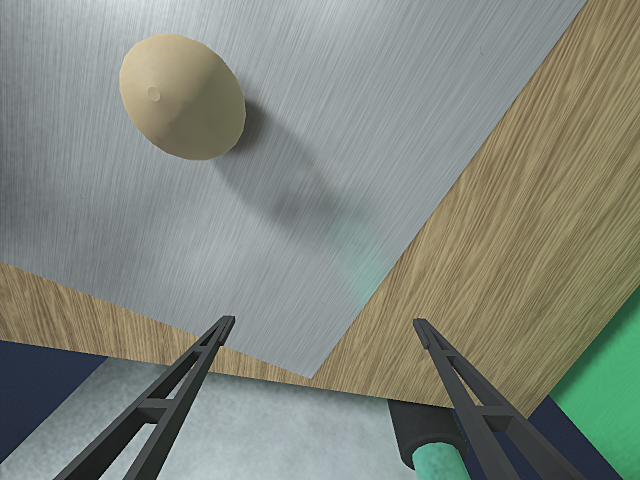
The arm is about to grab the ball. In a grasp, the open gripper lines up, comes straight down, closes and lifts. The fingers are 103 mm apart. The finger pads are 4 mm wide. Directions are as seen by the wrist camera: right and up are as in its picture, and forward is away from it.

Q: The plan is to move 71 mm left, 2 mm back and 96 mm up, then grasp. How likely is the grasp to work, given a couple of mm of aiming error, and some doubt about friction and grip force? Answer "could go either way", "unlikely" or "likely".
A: unlikely
